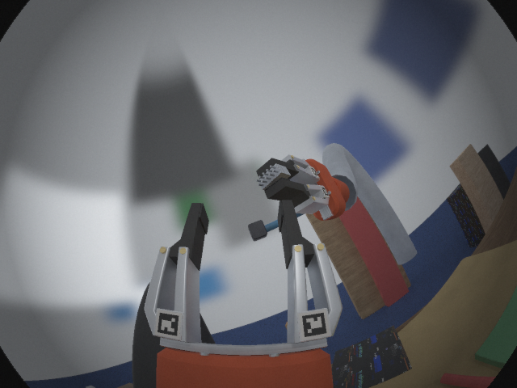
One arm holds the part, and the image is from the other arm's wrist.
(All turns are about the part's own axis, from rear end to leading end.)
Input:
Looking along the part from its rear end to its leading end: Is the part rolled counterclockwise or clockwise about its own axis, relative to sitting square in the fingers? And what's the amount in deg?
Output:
clockwise, 6°
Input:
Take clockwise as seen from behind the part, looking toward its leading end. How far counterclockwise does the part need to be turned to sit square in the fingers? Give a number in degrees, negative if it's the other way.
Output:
6
